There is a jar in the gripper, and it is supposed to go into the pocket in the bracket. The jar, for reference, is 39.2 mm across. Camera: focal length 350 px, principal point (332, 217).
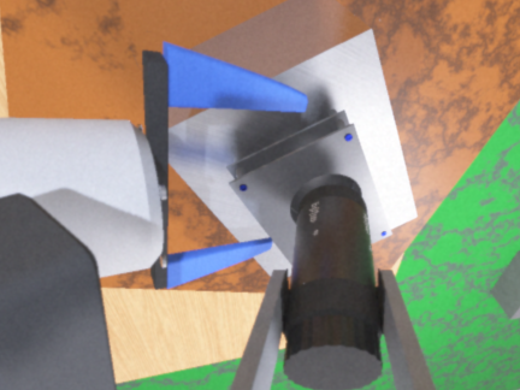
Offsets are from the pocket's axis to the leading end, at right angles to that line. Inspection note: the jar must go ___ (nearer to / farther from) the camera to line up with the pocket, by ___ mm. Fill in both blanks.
Farther from, 6.1 mm

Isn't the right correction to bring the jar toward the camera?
No

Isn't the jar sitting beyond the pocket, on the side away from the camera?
No

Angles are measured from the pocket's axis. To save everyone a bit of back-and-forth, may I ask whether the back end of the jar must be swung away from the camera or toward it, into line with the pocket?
Away

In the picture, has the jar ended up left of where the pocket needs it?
No

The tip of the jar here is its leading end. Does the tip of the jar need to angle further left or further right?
Further left

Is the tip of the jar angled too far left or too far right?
Too far right

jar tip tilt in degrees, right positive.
15
